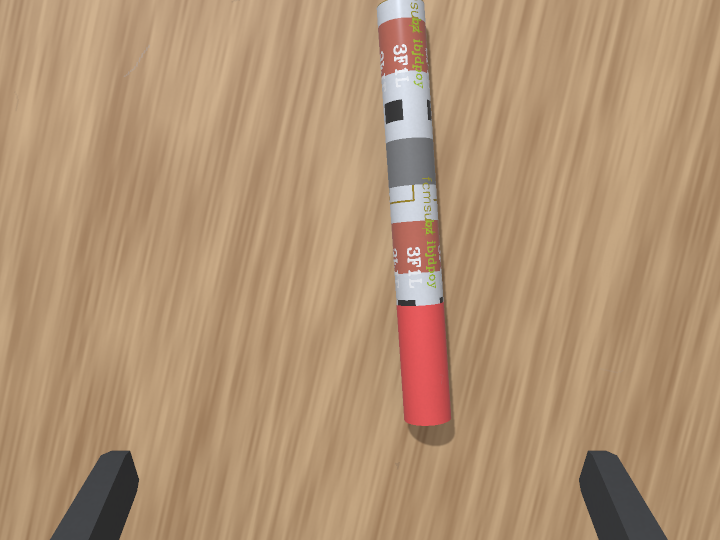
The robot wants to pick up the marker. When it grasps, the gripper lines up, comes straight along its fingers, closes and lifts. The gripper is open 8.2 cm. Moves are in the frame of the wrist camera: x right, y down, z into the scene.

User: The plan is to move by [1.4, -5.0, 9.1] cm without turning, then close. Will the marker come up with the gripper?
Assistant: Yes

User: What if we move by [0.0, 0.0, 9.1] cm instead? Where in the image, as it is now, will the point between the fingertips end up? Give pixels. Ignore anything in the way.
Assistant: [359, 374]

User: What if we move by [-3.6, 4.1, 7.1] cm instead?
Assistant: [240, 520]

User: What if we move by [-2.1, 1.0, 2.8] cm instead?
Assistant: [268, 465]

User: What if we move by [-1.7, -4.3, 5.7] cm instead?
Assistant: [298, 245]

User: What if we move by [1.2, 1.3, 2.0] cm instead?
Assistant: [415, 495]

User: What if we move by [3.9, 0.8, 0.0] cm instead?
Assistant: [571, 508]

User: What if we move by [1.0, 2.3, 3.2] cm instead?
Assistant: [401, 516]
